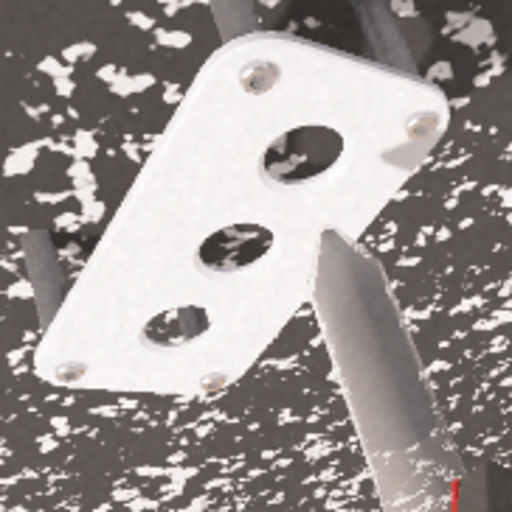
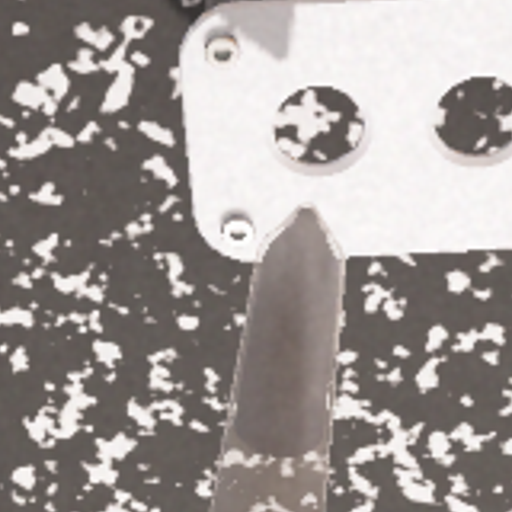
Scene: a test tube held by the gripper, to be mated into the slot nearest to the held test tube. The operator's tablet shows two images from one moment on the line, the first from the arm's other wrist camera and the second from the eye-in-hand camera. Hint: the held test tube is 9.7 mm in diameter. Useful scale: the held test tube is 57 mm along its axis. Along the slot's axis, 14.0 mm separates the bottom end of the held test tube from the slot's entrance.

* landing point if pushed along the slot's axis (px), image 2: (303, 150)
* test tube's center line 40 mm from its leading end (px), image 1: (422, 485)
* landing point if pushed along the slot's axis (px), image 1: (296, 145)
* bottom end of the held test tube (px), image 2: (307, 210)
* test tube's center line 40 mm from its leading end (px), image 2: (269, 496)
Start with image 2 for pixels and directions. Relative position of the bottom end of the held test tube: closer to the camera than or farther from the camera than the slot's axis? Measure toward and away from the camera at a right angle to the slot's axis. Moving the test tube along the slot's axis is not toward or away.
farther
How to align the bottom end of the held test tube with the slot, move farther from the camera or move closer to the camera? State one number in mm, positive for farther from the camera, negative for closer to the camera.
-2.8
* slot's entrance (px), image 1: (306, 160)
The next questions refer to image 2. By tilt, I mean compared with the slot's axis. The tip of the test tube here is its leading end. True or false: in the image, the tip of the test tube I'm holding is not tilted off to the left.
True
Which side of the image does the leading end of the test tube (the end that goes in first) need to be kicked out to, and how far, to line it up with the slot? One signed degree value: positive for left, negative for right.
7°
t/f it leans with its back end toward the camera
false
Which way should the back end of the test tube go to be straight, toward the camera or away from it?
Toward the camera, by 6°.
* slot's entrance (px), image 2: (318, 129)
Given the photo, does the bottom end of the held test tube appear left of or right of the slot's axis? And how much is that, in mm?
left, 2.1 mm
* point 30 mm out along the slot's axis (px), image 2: (332, 269)
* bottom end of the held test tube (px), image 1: (327, 230)
